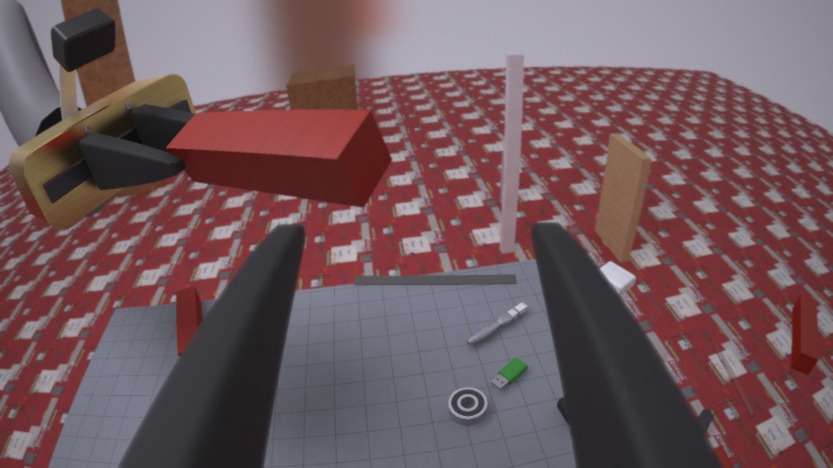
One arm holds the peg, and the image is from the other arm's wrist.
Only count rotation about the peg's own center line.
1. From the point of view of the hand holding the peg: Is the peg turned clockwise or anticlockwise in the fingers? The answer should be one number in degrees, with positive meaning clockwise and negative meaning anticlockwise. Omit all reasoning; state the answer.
18.1
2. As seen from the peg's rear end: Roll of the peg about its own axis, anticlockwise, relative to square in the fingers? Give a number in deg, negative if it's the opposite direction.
-18.1
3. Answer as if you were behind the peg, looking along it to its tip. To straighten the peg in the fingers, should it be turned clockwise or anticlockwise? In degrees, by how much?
anticlockwise, 18.1 degrees
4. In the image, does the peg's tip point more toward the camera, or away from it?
toward
